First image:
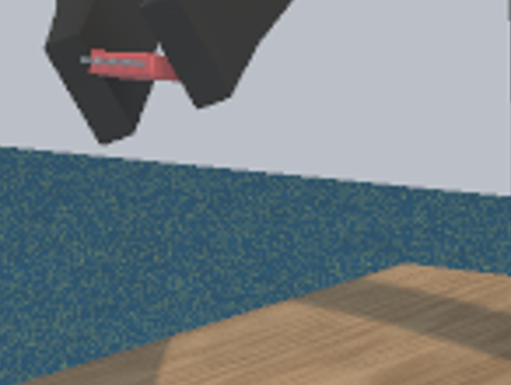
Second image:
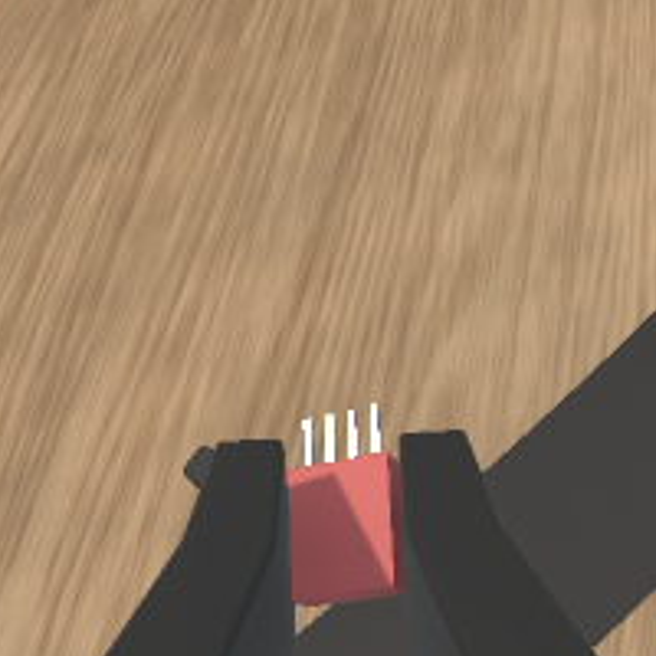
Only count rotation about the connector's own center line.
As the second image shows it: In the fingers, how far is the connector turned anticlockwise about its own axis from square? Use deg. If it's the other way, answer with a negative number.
21.8

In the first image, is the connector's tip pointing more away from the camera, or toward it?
Toward

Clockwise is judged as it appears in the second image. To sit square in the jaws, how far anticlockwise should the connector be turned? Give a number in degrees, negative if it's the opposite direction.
-21.8

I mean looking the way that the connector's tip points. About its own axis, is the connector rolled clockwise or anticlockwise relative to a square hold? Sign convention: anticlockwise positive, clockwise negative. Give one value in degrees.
21.8

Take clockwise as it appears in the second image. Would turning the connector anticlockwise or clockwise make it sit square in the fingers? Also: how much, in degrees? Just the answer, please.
21.8 degrees clockwise
